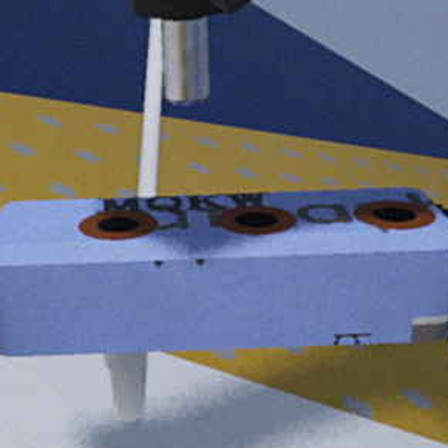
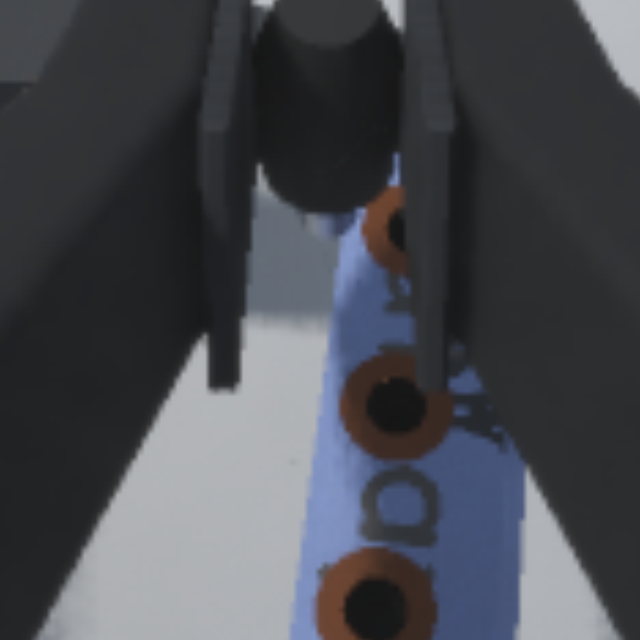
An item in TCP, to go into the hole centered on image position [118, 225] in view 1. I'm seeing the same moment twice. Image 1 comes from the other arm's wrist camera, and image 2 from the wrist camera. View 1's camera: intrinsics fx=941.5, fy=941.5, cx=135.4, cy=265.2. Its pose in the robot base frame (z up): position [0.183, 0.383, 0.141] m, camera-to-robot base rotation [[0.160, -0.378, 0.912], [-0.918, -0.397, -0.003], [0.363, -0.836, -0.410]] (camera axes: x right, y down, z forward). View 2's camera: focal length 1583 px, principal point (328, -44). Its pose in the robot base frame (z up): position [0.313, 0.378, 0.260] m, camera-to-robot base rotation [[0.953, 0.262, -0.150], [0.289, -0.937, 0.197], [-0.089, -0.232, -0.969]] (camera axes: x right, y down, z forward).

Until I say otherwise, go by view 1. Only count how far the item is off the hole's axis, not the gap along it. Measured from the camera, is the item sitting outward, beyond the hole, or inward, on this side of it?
Inward

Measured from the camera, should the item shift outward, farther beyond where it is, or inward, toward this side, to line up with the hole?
Outward

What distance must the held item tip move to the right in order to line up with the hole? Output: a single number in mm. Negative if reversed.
-9.4

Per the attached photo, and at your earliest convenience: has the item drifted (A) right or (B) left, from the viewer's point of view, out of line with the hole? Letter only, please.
A

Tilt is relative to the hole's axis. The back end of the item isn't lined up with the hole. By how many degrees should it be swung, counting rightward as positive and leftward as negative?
+2°

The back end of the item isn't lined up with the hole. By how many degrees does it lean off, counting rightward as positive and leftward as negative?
-2°
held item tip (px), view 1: (187, 101)
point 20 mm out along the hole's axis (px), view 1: (112, 81)
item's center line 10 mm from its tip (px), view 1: (183, 18)
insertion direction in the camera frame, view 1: [0.03, 0.91, 0.41]
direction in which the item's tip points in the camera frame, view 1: [0.07, 0.91, 0.41]
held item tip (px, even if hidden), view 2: (328, 216)
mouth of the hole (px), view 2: (414, 229)
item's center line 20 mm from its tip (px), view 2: (328, 97)
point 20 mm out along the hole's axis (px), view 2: (423, 134)
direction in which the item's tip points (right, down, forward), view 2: [0.00, 0.62, 0.79]
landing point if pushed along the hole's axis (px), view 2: (328, 302)
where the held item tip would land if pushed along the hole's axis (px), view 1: (188, 244)
